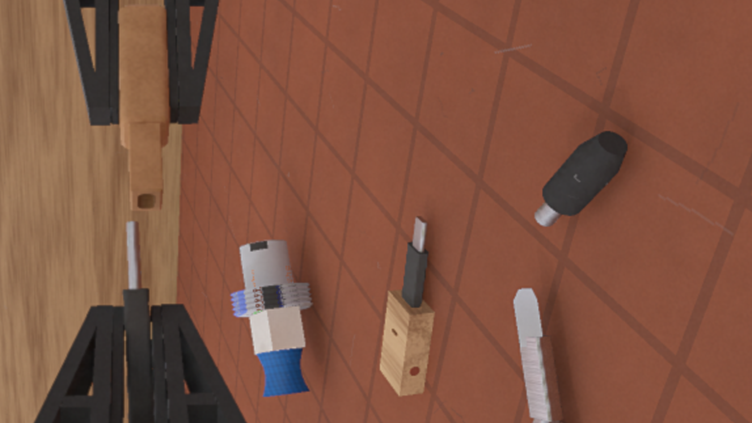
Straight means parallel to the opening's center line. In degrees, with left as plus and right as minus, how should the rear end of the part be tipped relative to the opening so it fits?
+1.7°
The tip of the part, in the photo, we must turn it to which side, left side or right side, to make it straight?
right
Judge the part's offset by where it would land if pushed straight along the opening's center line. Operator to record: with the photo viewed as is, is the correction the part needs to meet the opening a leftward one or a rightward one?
Rightward
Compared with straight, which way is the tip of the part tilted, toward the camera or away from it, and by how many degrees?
Toward the camera, 8.3°
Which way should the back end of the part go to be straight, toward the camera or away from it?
Toward the camera, by 8.3°.
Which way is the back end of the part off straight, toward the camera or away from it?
Away from the camera, by 8.3°.
